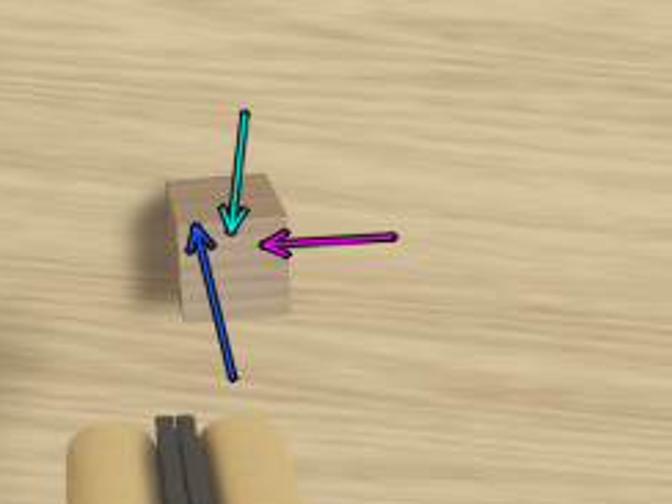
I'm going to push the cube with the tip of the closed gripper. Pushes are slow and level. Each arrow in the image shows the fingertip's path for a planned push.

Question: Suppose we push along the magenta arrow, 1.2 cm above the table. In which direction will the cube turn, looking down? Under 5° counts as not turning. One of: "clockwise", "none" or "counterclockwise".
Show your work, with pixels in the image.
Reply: The push goes from [393, 236] to [264, 244].
In the image, it goes mostly left.
The center of mass is at [225, 245]. Projected to the push's height, it's at [227, 249].
The push's line passes through the center of mass.
Pushing left, through the center of mass, slides it with almost no turn.
Answer: none
